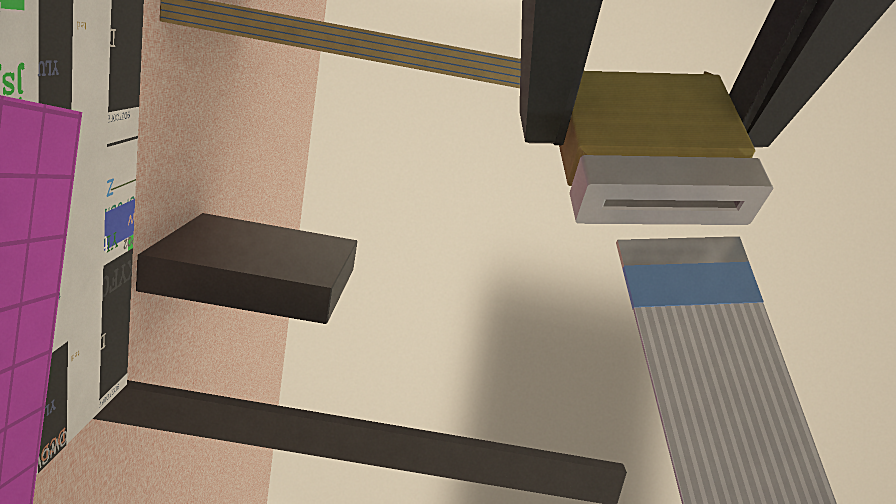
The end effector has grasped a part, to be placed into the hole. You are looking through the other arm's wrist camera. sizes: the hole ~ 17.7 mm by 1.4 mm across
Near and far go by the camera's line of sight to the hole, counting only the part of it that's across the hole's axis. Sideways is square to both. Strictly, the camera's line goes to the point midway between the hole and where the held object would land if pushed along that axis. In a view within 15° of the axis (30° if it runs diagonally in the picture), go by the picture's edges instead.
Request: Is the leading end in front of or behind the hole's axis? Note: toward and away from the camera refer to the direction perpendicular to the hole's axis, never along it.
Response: Behind

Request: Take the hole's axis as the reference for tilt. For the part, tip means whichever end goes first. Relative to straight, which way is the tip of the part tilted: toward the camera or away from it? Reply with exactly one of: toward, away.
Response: toward

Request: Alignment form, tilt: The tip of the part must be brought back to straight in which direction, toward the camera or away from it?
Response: The tip must be brought back 7° away from the camera.

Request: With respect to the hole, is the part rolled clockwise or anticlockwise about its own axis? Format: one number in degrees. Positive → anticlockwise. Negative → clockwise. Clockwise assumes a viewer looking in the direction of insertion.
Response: 0
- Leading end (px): [678, 239]
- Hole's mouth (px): [672, 205]
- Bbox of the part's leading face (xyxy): [615, 236, 739, 242]
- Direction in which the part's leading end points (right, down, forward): [-0.08, -0.85, 0.52]
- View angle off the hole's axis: 52 deg
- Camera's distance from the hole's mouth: 9.1 cm
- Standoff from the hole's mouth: 0.5 mm
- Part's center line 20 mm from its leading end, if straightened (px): [723, 372]
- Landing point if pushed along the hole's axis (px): [677, 236]
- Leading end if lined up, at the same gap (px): [673, 208]
